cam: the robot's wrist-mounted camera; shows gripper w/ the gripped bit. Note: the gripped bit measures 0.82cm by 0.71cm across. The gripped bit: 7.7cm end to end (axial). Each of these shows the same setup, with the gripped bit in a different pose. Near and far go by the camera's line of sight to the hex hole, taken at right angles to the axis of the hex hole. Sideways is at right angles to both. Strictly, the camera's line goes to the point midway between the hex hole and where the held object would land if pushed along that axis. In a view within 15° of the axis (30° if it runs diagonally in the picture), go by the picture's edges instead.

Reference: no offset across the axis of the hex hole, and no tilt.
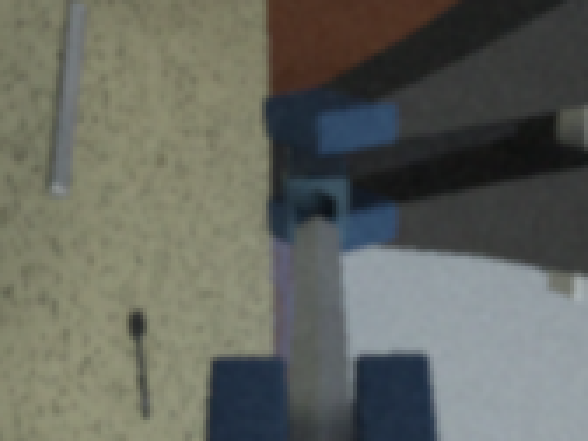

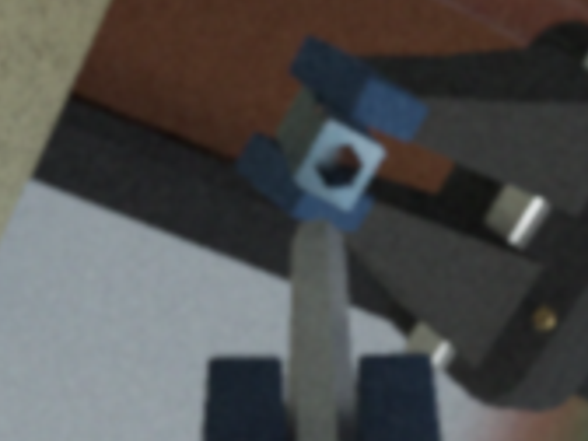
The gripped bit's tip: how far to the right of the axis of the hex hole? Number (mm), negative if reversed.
-8.2
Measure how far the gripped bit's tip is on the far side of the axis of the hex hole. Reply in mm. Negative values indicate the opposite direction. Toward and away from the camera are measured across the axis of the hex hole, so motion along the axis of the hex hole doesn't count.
7.5
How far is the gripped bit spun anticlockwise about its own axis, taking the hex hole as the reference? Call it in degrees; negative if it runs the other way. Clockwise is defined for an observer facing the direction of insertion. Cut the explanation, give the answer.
8
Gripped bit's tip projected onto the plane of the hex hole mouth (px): (312, 226)
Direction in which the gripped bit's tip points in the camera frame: [0.00, -0.40, 0.91]

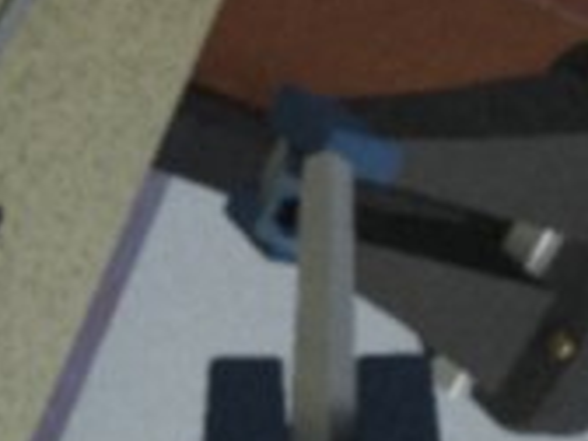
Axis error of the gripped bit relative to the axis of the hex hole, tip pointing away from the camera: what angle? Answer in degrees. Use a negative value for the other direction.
-11
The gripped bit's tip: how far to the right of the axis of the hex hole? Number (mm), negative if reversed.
4.8
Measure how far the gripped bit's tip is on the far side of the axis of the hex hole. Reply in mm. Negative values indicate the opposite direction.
-10.6
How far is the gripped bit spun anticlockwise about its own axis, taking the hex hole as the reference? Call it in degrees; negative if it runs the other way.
16
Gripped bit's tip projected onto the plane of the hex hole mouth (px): (325, 156)
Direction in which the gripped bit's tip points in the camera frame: [0.02, -0.57, 0.82]

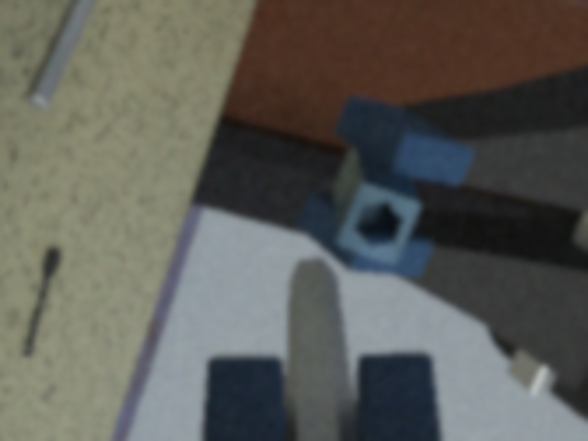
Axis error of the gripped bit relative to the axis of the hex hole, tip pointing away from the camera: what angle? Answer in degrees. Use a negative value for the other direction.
5
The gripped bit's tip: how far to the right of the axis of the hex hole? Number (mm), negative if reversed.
-11.8
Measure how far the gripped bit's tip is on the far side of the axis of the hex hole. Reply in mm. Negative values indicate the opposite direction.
4.8
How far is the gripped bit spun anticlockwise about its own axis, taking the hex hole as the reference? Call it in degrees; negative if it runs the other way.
-1
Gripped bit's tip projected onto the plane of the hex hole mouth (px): (312, 258)
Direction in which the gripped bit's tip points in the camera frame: [-0.01, -0.30, 0.95]
